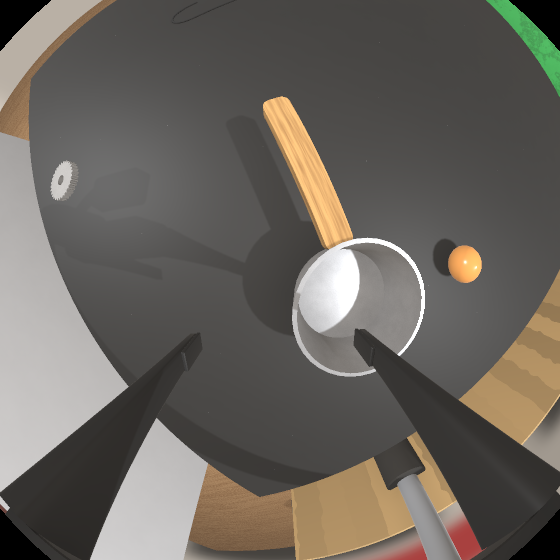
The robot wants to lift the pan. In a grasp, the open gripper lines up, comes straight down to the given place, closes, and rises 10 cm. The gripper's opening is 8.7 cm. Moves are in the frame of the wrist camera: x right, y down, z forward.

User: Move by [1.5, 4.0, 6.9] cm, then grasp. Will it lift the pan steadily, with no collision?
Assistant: No.
